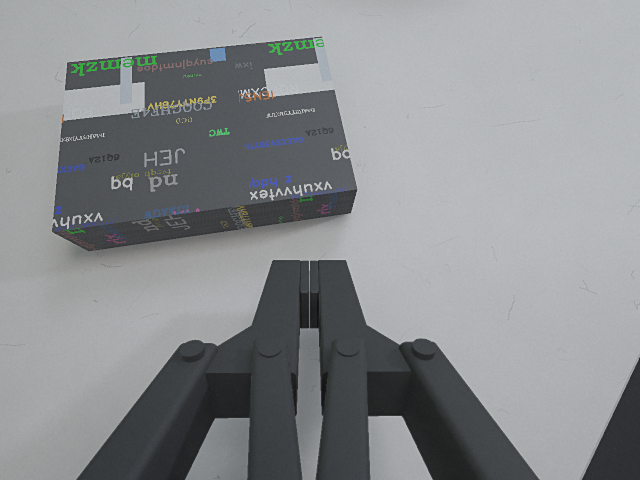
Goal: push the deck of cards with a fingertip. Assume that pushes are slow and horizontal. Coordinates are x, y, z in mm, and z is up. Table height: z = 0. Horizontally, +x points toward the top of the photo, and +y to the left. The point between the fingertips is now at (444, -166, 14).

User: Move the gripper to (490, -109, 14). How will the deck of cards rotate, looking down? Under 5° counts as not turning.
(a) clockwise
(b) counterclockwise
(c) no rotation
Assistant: a
